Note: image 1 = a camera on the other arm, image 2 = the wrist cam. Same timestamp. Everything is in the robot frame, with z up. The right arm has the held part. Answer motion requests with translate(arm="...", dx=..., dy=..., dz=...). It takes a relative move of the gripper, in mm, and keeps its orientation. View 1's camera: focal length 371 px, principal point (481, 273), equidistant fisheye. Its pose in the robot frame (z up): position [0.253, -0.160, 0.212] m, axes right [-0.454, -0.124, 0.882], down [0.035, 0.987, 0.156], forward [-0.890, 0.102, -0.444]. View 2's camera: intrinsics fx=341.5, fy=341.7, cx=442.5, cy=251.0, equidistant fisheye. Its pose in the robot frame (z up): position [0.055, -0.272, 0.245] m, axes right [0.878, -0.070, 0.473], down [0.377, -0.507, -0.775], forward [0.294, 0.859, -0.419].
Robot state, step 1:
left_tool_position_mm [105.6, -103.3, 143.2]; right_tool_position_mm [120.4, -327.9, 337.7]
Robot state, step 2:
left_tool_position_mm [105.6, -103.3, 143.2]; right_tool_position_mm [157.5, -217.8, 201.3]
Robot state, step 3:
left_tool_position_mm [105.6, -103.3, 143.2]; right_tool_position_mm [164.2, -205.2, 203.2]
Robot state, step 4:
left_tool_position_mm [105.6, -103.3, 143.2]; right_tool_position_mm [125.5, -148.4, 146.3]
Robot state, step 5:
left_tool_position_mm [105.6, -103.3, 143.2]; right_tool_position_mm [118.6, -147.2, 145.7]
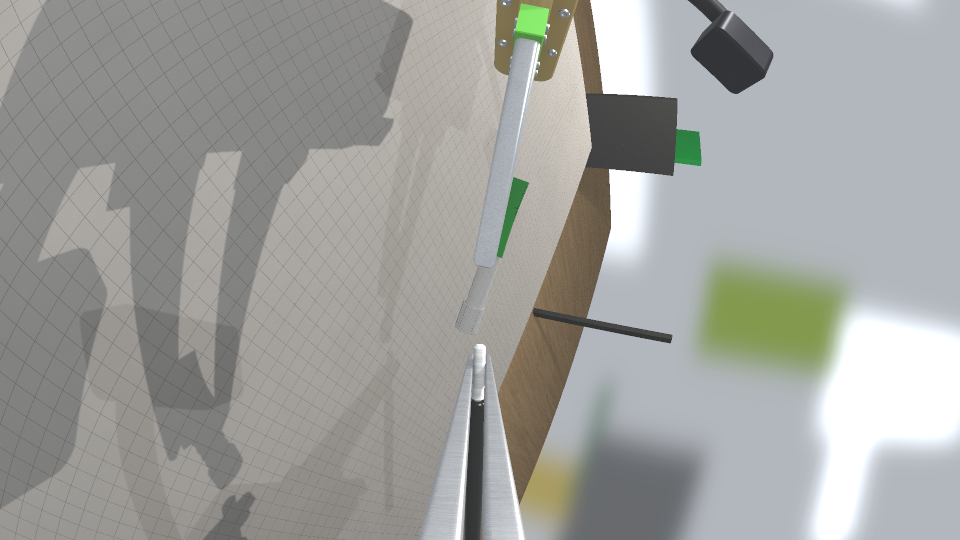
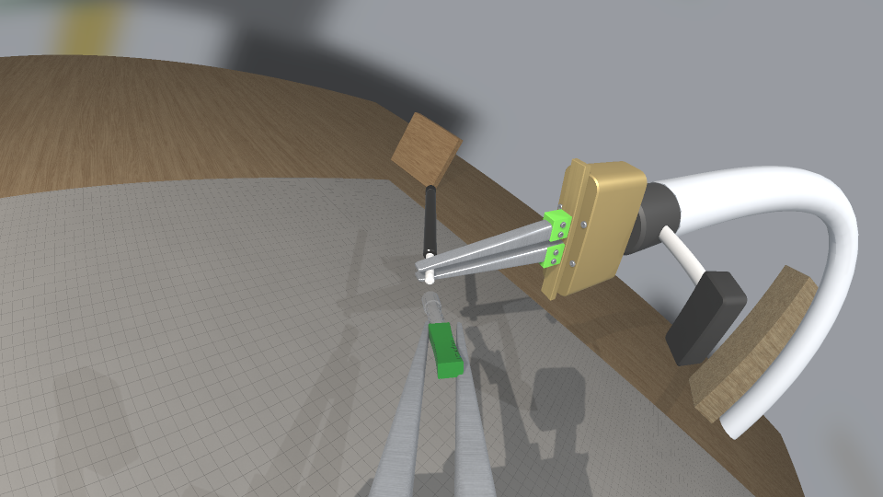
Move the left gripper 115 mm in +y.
translate(arm="left", dx=0.0, dy=115.0, dz=0.0)
